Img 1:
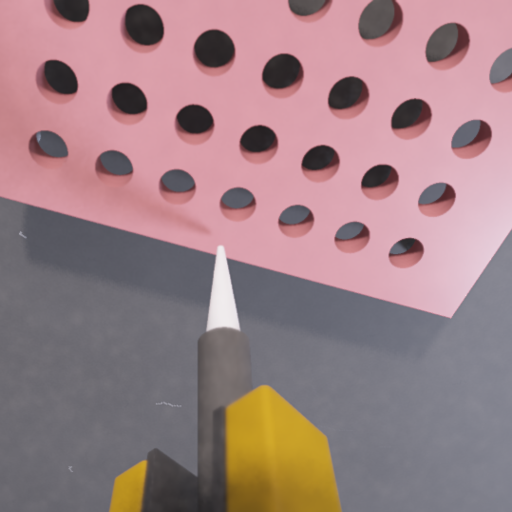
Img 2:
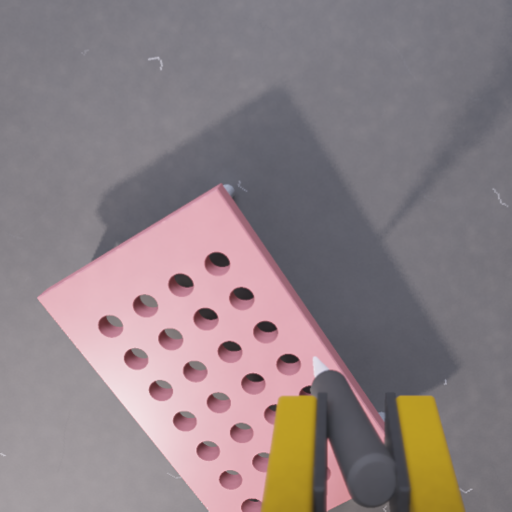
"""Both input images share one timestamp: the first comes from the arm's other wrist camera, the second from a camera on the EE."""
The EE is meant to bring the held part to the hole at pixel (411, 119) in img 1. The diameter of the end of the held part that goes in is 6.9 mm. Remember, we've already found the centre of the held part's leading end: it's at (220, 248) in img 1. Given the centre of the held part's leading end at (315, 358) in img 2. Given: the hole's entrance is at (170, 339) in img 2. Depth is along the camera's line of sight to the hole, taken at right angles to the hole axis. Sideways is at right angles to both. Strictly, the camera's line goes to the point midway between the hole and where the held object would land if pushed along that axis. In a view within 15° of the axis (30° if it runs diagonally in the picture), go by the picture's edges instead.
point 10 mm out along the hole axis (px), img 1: (426, 137)
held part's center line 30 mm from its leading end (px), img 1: (224, 367)
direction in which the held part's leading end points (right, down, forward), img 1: [-0.02, -0.83, 0.56]
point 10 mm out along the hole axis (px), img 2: (161, 357)
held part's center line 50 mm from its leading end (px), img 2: (350, 432)
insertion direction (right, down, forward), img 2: [0.00, -0.25, 0.97]
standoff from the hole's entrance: 3.0 mm
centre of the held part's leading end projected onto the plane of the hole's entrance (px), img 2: (315, 353)
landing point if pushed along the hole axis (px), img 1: (220, 241)

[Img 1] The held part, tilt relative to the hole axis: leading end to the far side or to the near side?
near side

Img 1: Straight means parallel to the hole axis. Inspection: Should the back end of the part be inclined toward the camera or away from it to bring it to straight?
The back end should be inclined 17° toward the camera.

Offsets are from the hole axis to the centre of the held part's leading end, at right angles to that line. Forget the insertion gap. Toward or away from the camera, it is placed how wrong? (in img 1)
Too far away from the camera

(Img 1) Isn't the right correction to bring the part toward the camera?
Yes

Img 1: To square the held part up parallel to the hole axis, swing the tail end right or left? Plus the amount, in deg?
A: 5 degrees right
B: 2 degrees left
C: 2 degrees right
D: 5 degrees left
A

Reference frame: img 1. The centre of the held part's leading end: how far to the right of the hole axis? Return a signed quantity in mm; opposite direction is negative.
-43.2
